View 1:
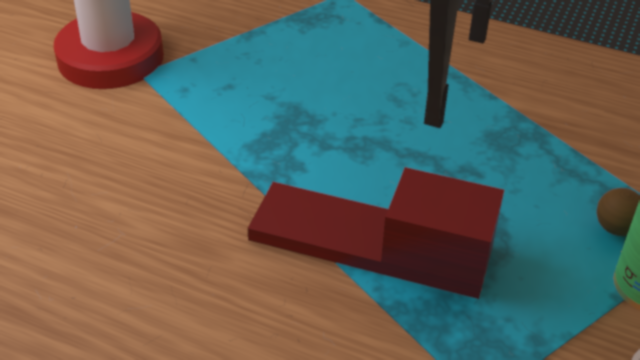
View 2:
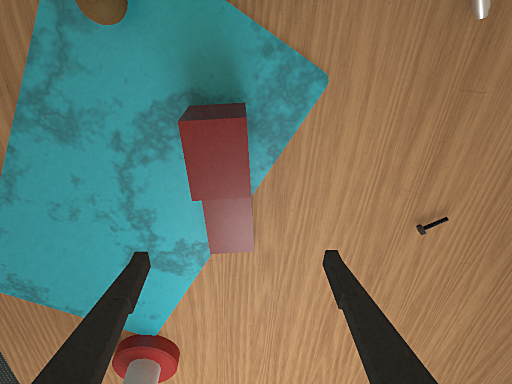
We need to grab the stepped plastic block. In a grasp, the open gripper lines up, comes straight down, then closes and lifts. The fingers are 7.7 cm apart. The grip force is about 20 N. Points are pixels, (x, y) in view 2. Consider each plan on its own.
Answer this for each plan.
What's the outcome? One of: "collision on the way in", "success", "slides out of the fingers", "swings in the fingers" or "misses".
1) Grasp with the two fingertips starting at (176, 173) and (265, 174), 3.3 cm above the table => success
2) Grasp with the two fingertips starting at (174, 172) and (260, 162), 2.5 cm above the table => success
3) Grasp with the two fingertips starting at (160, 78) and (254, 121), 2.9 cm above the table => slides out of the fingers
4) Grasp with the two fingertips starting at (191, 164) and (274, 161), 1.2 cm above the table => success
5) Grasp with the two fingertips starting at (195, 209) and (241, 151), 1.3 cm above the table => collision on the way in
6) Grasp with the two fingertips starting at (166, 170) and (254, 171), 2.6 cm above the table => success
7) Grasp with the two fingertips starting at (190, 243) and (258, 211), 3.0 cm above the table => misses
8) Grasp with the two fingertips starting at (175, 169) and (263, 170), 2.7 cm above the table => success
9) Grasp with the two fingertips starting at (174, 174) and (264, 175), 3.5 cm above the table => success
